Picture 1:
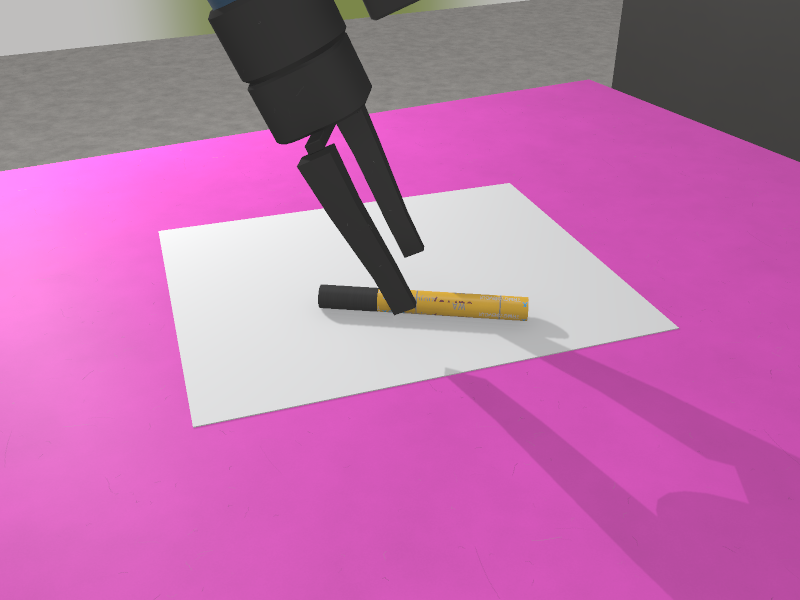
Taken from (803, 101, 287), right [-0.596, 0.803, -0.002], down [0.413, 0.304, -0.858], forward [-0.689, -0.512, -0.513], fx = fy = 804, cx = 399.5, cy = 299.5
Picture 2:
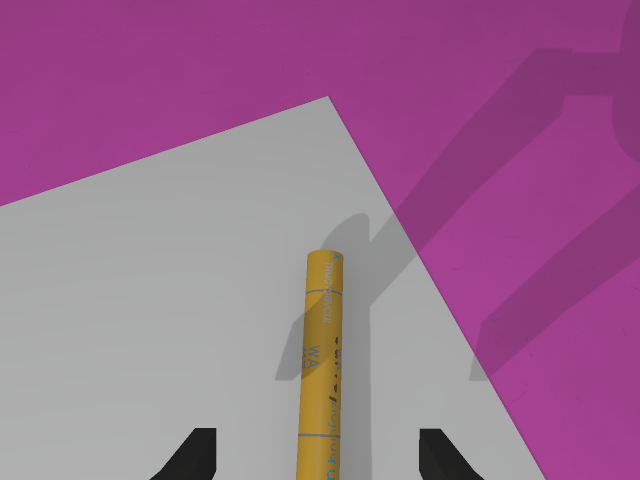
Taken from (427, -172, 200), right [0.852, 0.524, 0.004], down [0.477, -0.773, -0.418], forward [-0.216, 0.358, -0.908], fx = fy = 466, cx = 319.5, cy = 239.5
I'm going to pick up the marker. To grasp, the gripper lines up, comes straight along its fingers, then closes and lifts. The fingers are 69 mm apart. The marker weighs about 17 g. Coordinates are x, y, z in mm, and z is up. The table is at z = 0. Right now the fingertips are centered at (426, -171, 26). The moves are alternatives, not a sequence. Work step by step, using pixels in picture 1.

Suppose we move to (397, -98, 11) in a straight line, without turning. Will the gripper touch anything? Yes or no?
Path of the gripper's tip: (410, 278) to (526, 312)
Height above the table: 26 mm to 11 mm
Nothing is in the way.
Answer: No

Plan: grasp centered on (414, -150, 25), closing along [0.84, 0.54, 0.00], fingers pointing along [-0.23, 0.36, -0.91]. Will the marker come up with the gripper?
Open fingertips: (445, 309) and (447, 257)
Their height above the table: 25 mm
Way in: clear.
Between the pads: nothing. They close 6 mm short of it.
Answer: No

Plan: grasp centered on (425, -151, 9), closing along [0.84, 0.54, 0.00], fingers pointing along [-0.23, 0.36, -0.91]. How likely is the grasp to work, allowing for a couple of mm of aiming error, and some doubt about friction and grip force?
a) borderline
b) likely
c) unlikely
Open fingertips: (433, 337) and (436, 283)
Their height above the table: 9 mm
Way in: clear.
The fingers overlap it by 11 mm from their tips.
Width at the pads: 15 mm
Once gripped, the pads press on it about 5° from head-on.
Weight: about 17 g
Center of mass: (422, 302)
The pads can hold that.
Answer: b
